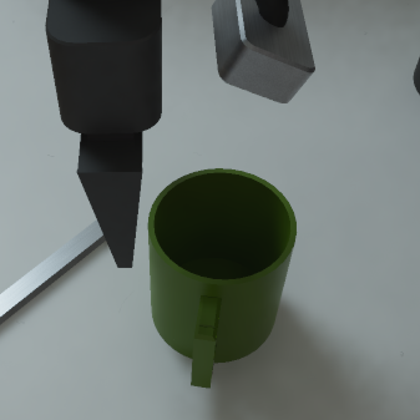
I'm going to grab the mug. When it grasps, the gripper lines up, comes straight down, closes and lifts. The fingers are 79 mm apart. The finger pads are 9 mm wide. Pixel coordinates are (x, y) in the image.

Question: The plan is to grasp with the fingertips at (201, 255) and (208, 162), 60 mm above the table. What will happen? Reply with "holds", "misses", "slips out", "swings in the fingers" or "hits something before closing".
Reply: holds
